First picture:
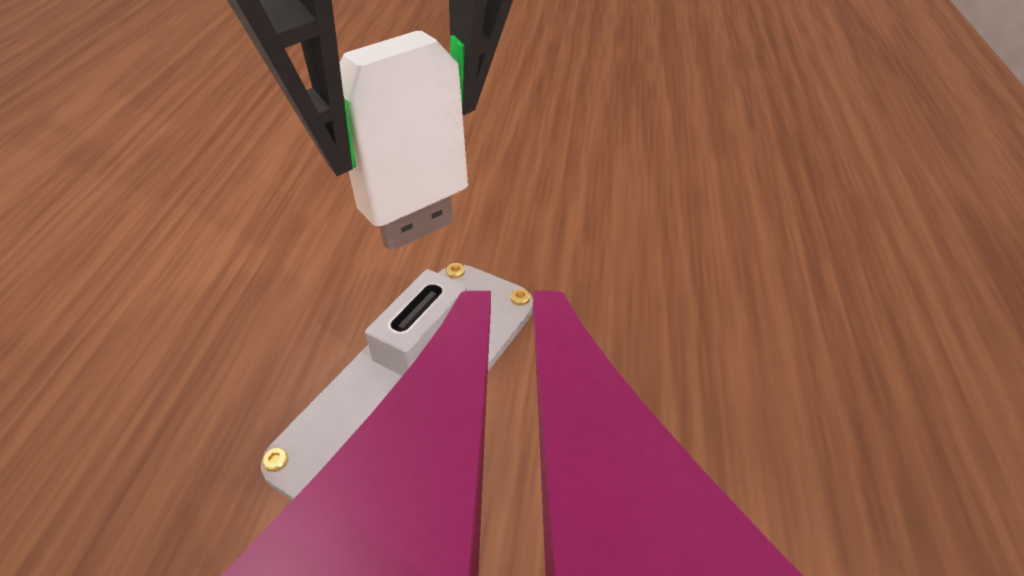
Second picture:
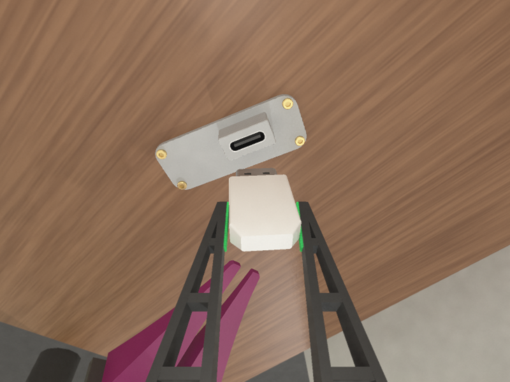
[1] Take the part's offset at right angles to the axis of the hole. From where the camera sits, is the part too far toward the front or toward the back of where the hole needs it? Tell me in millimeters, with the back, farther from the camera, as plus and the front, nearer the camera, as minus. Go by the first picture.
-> -1.8 mm
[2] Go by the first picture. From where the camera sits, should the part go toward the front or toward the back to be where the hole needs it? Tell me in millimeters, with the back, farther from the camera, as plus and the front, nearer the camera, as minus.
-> +1.8 mm
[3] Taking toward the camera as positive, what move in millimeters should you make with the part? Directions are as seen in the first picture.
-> -1.8 mm
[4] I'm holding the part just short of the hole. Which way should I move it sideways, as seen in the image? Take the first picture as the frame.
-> Left.
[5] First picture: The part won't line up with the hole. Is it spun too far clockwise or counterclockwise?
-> It's spun 22° too far clockwise.
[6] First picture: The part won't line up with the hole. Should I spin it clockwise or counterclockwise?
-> Spin it 22° counterclockwise.
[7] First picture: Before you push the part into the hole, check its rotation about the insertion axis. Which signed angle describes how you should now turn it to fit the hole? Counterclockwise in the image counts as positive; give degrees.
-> +22°
